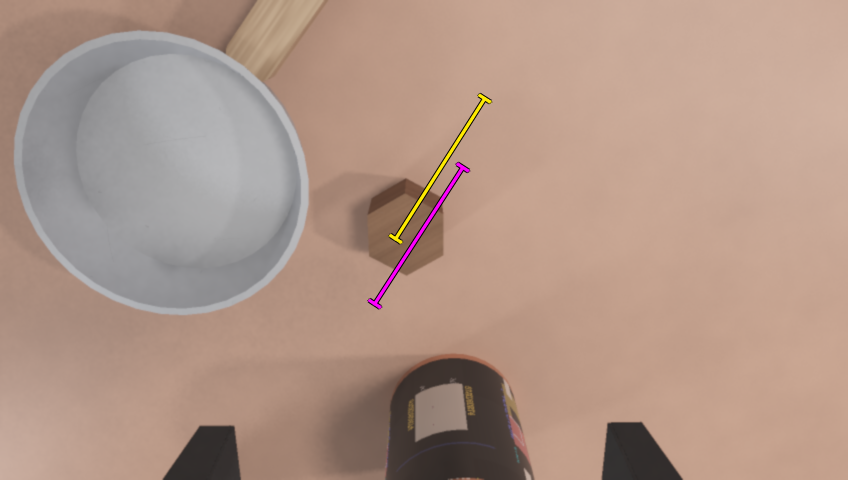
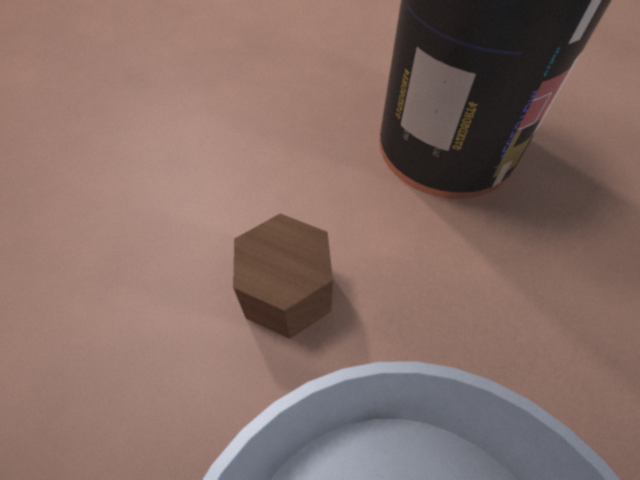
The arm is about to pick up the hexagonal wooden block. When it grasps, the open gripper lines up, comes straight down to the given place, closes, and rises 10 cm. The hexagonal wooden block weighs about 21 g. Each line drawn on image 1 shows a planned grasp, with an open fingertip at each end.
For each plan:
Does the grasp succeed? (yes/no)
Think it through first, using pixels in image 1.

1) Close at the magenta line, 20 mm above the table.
Open fingertips: (374, 303) and (462, 167)
Way in: clear.
The fingers overlap it by 10 mm from their tips.
Width at the pads: 36 mm
Once gripped, the pads press on it head-on.
Weight: about 21 g
Center of mass: (406, 225), 7 mm horizontally from the middle of where it's gripped
The pads can hold that.
Answer: yes
